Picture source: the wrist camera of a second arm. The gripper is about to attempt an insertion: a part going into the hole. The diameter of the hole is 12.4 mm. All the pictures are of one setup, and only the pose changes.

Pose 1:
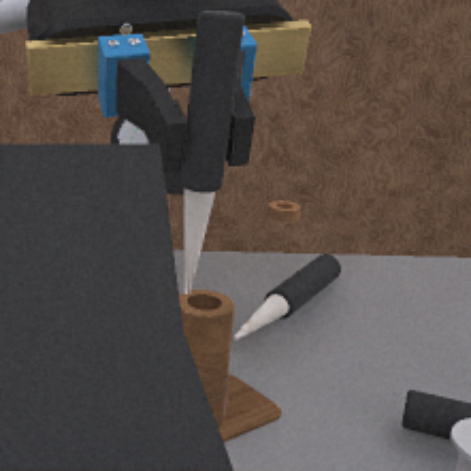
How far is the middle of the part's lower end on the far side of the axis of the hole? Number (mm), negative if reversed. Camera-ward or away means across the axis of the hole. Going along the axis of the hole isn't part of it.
5.6
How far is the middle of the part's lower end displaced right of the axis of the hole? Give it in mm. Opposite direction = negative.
-6.4
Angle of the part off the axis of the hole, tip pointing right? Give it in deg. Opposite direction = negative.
-3
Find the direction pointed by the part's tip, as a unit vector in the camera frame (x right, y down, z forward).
[-0.05, 0.93, 0.36]

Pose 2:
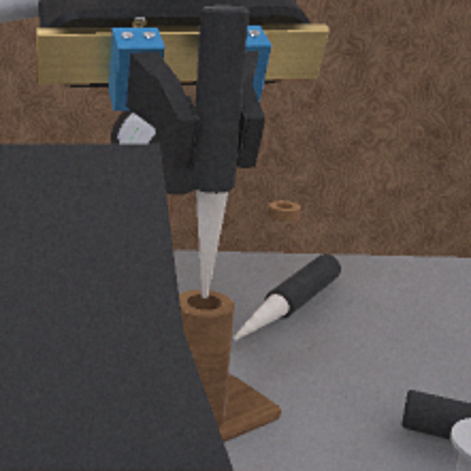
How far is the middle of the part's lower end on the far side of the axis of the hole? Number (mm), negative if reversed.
0.0
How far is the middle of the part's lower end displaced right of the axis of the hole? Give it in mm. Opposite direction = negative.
0.0
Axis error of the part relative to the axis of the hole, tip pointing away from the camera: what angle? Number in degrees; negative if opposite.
0
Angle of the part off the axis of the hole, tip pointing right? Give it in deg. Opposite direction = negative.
0
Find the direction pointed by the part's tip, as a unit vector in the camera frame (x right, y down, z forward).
[0.01, 0.93, 0.36]

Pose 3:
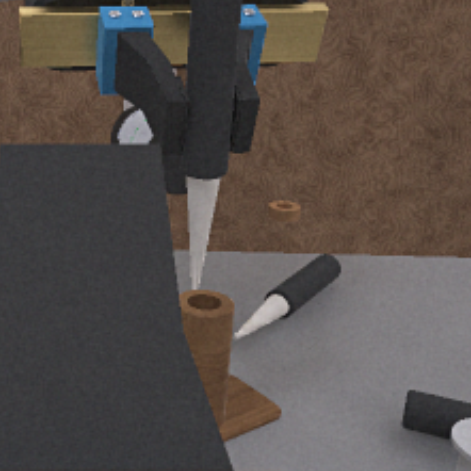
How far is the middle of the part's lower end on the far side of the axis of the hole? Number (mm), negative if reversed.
-13.1
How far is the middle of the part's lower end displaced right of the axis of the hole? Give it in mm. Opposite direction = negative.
-3.5
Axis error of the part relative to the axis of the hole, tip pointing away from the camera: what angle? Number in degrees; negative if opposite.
1
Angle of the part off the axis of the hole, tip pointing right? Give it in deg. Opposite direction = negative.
-1
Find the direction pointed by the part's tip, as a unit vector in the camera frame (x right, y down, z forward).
[0.00, 0.93, 0.38]
